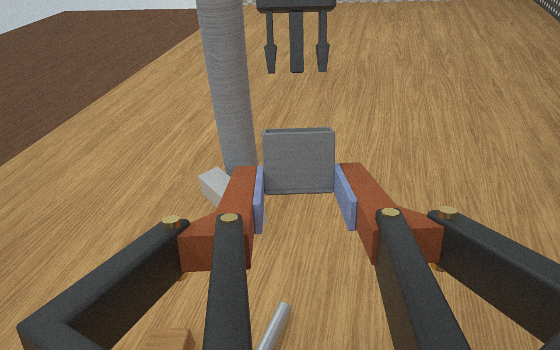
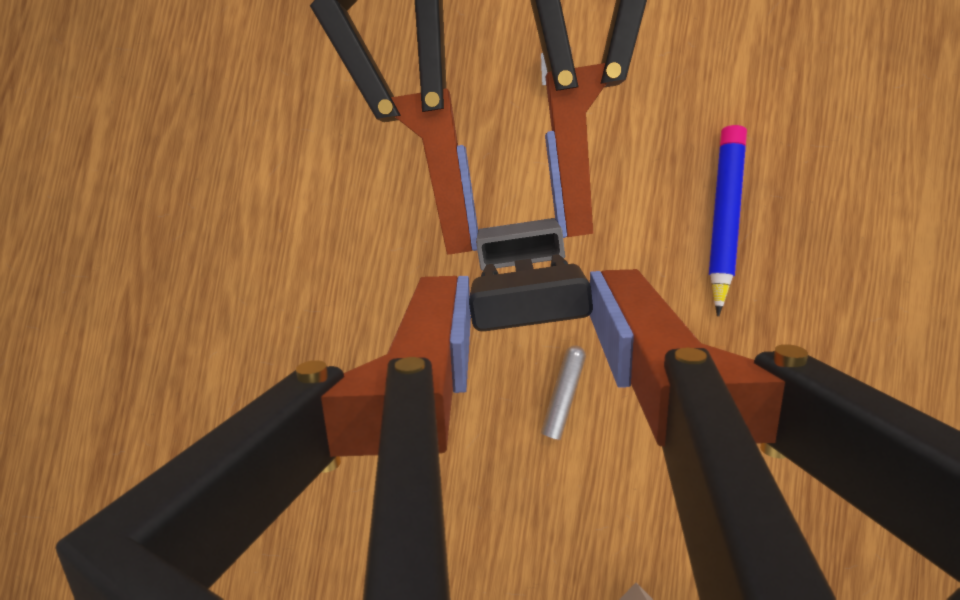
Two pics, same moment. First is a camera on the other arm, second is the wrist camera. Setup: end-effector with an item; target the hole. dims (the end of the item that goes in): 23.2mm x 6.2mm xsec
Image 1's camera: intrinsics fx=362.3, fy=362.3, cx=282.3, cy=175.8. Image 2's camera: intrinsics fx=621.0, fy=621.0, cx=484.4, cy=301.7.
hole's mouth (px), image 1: (297, 130)
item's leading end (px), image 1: (296, 72)
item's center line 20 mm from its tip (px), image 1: (295, 12)
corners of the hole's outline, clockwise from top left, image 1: (266, 129), (328, 127), (330, 130), (265, 132)
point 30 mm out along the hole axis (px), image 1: (296, 45)
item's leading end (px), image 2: (524, 270)
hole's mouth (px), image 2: (520, 249)
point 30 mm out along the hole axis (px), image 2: (524, 269)
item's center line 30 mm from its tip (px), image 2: (529, 297)
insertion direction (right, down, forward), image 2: [0.02, -0.26, 0.97]
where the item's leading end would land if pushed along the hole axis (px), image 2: (521, 256)
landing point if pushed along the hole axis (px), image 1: (297, 129)
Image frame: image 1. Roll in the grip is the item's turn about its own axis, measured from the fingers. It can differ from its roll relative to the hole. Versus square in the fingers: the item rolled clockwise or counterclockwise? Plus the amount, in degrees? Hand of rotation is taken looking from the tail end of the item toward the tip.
counterclockwise, 6°
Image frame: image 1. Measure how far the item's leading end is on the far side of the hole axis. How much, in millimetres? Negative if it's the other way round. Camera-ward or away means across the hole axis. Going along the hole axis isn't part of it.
2
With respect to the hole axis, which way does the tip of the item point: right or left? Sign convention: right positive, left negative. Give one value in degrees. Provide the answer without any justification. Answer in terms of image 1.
0
